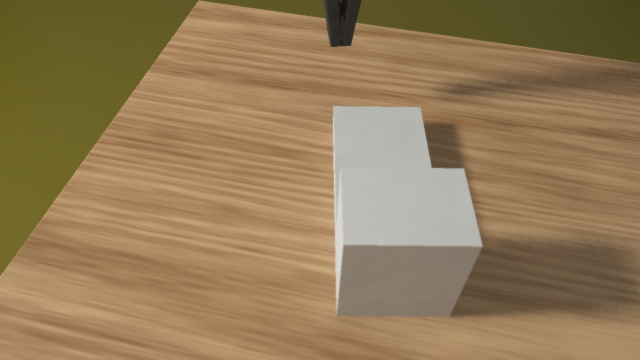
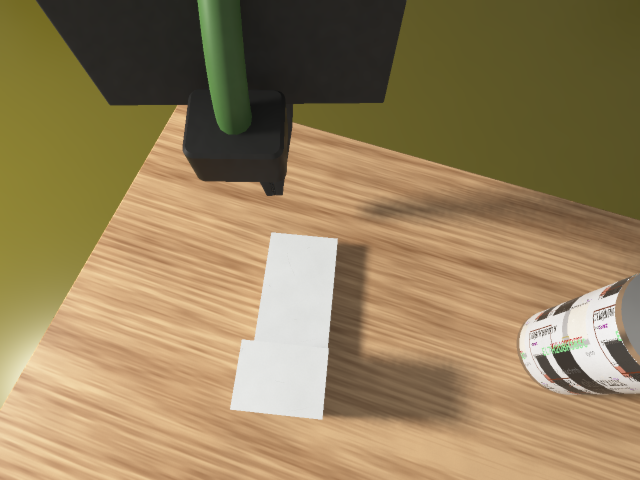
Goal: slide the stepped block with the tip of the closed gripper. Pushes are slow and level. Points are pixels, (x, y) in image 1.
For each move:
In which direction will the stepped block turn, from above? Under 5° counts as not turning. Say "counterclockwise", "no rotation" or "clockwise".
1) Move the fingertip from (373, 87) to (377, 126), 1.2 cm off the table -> no rotation
